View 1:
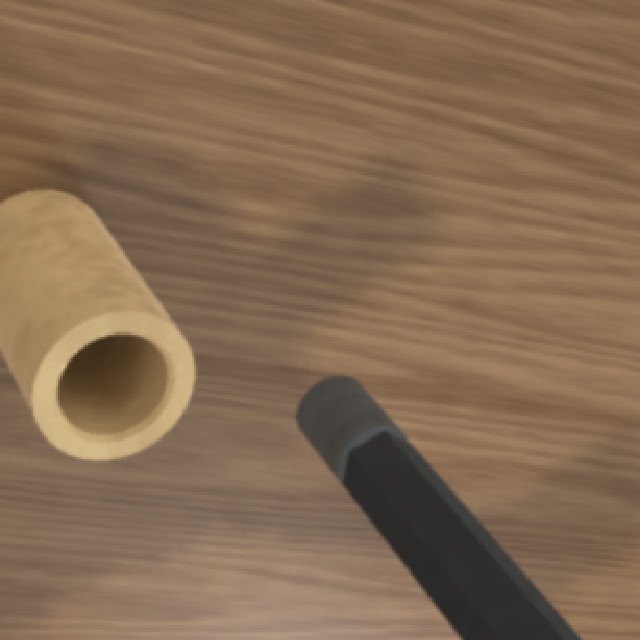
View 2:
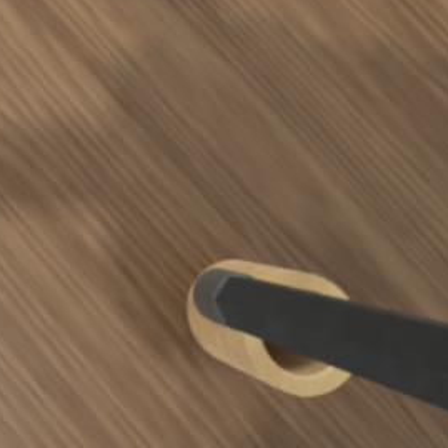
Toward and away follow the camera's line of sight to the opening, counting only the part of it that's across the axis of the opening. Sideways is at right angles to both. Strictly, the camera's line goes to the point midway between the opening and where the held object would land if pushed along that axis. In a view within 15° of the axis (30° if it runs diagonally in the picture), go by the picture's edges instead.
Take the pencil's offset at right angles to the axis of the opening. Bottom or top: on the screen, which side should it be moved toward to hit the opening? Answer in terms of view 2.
bottom
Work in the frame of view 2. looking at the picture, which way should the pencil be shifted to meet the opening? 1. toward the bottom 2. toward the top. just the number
1
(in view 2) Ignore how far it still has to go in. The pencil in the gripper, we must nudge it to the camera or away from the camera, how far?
Away from the camera, 23.7 mm.
